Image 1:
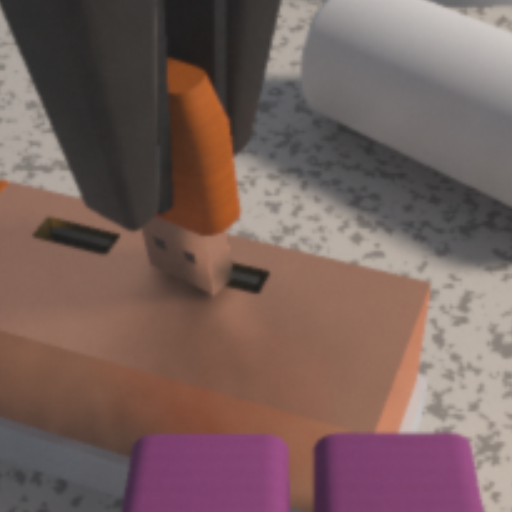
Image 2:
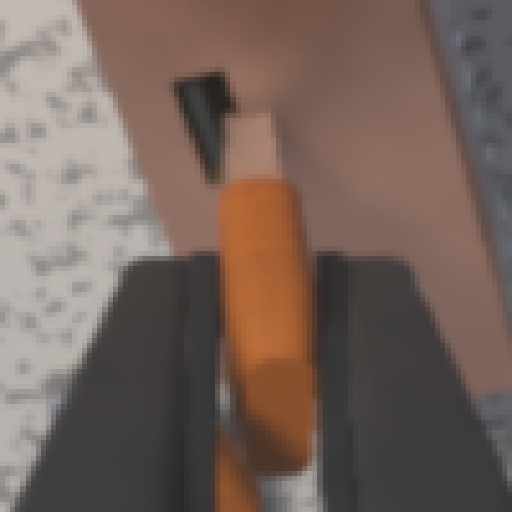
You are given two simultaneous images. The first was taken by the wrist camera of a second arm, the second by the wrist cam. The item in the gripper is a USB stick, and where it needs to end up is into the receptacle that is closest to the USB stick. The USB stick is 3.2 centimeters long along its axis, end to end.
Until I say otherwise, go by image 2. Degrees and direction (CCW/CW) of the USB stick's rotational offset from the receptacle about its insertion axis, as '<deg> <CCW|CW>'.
15 CW
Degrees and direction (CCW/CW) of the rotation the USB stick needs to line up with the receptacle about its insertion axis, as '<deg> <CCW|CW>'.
15 CCW
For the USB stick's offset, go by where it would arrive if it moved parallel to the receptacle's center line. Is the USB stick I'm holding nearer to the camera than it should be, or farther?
It's farther than it should be.
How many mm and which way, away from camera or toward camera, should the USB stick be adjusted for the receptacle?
4 mm toward the camera.
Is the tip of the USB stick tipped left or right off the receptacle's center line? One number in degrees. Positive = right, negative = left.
-3
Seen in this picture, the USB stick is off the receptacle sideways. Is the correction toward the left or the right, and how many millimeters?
Toward the left, 3 mm
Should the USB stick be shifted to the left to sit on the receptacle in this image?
Yes
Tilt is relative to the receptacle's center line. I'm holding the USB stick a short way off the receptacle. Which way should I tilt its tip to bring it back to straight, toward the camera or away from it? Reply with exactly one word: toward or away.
away
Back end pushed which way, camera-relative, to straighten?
Toward the camera.
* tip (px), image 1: x=191, y=270
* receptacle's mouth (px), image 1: x=223, y=272
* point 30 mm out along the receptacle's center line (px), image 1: x=208, y=83
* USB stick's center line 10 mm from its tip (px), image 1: x=180, y=215
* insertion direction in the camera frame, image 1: [0.01, 0.66, 0.75]
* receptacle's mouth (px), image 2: x=216, y=129
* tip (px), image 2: x=246, y=164
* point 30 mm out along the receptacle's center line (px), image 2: x=226, y=355
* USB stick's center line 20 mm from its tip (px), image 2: x=266, y=317
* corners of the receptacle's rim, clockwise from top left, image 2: x=169, y=81, x=224, y=68, x=261, y=175, x=208, y=188
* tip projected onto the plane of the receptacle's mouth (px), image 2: x=246, y=161
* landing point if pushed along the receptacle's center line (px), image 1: x=191, y=273
